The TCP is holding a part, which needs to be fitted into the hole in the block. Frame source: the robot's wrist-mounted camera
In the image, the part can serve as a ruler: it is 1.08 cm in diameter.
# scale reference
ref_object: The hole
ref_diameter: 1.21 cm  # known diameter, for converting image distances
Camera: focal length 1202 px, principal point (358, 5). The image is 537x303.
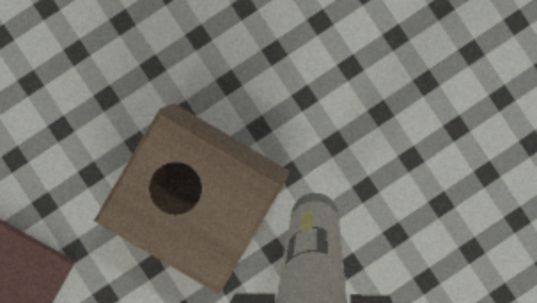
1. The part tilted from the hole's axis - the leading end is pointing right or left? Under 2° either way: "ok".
ok
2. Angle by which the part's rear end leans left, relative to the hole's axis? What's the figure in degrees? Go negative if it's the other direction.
-1
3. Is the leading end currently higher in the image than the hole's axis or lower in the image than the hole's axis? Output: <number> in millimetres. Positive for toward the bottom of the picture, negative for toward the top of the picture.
+6.3
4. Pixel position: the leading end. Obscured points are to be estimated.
(314, 215)
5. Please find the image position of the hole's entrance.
(175, 188)
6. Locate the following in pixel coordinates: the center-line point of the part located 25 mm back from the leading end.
(314, 233)
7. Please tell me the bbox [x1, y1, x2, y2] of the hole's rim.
[149, 162, 201, 214]
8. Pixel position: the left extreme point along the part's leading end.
(295, 215)
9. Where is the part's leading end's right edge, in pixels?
(334, 215)
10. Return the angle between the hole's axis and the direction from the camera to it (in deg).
11
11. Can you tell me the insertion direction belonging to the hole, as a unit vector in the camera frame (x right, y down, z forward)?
[-0.01, 0.03, 1.00]
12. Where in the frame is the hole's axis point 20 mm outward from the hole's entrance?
(162, 200)
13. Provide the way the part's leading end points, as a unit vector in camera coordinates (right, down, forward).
[-0.03, 0.03, 1.00]
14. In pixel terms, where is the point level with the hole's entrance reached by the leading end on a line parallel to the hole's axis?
(314, 215)
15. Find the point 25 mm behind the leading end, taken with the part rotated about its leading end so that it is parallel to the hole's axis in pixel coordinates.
(312, 233)
